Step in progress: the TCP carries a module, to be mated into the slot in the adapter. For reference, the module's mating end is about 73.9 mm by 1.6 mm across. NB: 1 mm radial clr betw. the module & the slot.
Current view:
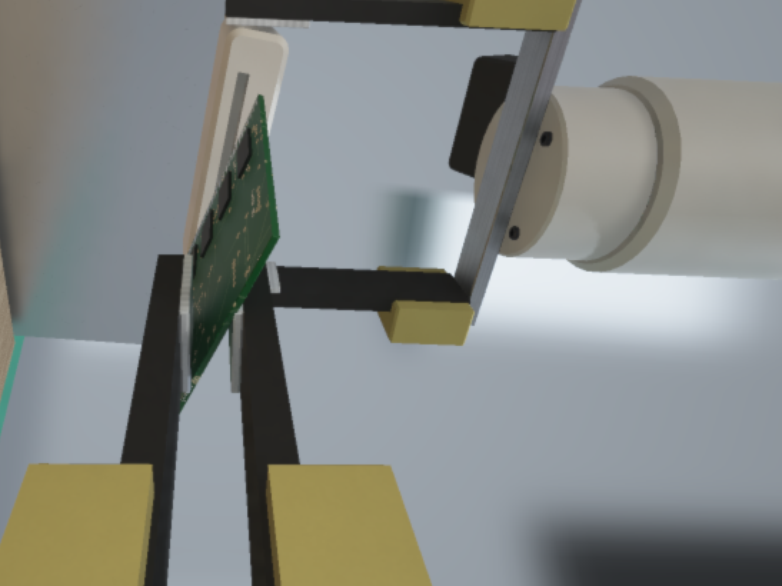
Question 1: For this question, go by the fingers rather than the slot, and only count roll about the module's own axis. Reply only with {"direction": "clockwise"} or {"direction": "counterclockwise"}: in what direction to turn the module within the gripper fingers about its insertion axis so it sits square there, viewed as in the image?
{"direction": "counterclockwise"}
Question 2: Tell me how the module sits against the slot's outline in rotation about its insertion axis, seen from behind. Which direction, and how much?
Clockwise, 10 degrees
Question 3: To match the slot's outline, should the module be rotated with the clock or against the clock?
against
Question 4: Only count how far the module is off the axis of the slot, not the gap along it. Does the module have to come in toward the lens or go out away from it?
out
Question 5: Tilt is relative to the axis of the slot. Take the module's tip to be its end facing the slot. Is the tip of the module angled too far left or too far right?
Too far right
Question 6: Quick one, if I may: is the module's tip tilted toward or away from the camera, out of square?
Toward
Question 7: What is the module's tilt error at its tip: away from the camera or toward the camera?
The tip is off by 9° toward the camera.
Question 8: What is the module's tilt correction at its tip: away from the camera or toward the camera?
The tip needs 9° away from the camera.
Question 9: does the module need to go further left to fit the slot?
no
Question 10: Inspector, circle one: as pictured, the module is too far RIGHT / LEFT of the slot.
Left
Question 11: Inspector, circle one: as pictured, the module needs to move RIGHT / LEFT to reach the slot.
Right
